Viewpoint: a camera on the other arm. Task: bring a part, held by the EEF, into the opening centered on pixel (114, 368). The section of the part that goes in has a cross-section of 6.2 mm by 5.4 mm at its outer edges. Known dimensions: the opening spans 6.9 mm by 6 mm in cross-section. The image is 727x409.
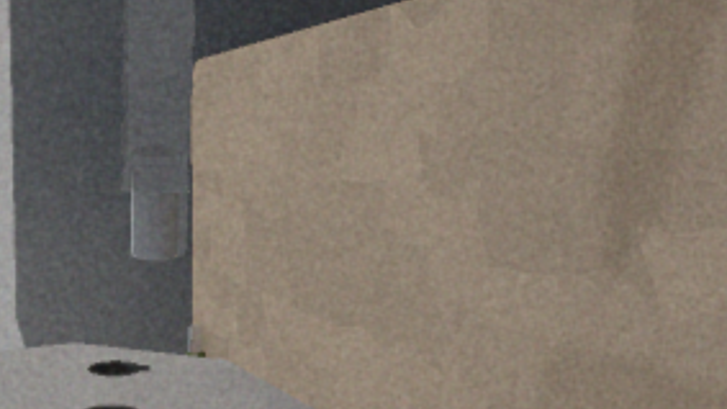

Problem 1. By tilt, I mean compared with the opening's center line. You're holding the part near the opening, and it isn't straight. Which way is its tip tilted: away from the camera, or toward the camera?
away

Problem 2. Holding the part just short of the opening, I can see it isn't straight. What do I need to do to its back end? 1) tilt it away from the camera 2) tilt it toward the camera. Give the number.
1

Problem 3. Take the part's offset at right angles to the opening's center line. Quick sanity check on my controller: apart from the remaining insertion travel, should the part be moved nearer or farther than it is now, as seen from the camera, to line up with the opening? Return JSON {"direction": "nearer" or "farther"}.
{"direction": "nearer"}

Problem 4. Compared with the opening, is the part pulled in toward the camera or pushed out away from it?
Pushed out

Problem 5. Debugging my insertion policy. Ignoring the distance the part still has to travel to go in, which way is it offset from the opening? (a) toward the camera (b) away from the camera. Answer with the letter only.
b

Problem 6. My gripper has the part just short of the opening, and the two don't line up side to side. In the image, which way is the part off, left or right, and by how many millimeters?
Right, 4.4 mm

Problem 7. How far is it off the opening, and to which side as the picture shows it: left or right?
4.4 mm to the right
